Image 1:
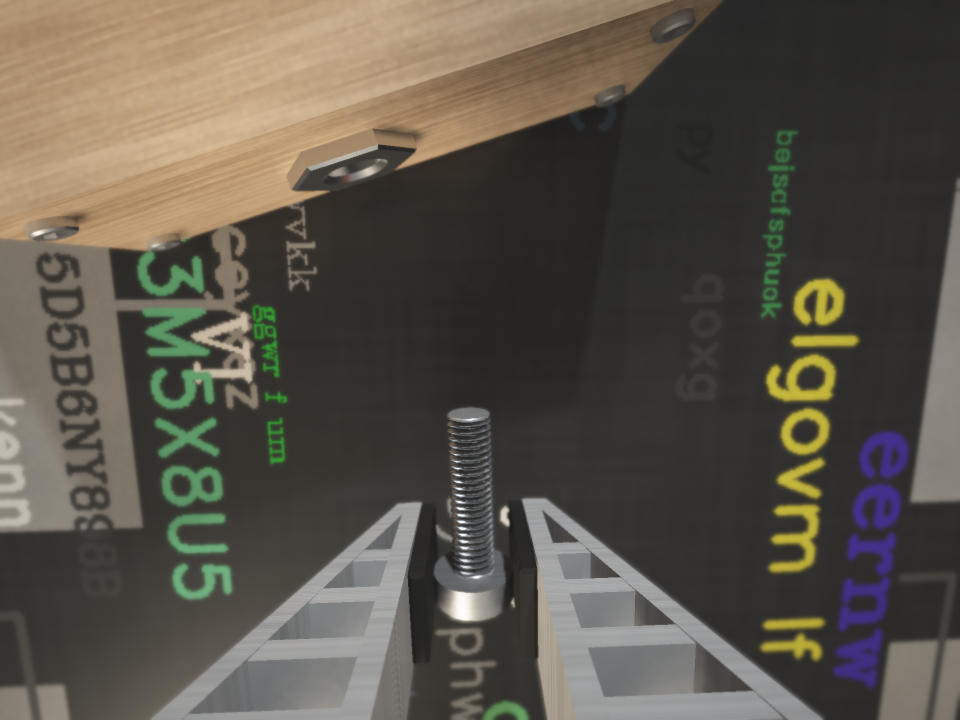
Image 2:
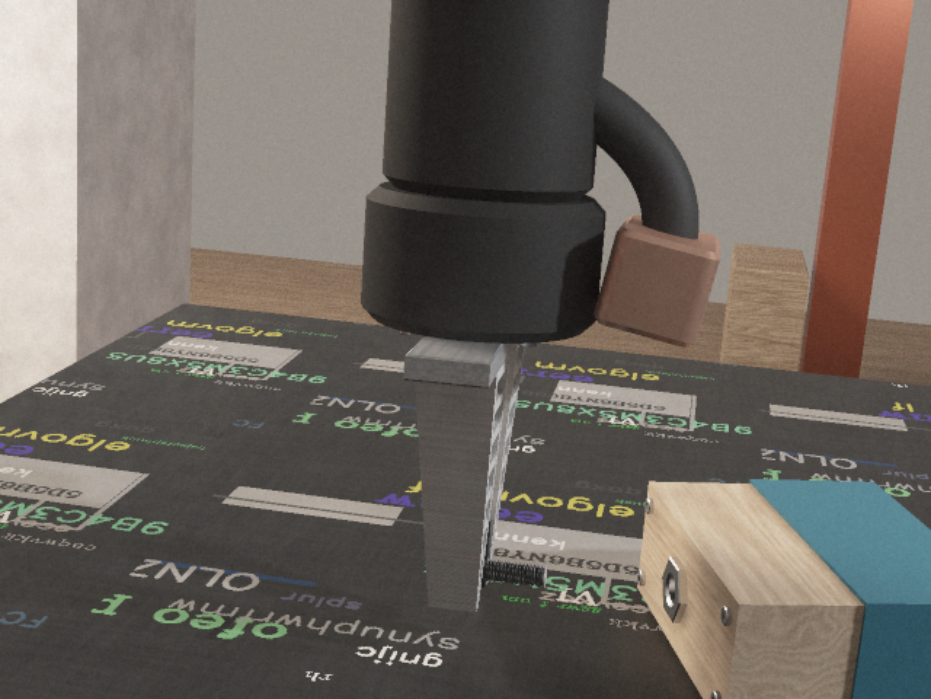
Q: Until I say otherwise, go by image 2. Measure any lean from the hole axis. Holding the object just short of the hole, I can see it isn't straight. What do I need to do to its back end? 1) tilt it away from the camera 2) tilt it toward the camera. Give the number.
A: 2
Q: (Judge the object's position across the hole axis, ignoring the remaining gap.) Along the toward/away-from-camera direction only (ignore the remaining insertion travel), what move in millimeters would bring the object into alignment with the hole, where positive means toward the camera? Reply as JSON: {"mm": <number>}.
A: {"mm": -6}
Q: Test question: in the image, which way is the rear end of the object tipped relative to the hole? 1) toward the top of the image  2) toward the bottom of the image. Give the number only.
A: 1
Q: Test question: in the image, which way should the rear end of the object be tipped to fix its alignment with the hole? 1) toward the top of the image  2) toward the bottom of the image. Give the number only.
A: 2
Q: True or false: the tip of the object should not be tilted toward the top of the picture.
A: False
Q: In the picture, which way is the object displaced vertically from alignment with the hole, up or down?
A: Up
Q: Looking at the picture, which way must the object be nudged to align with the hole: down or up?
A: Down
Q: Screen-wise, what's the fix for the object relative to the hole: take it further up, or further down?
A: Take it further down on the screen.
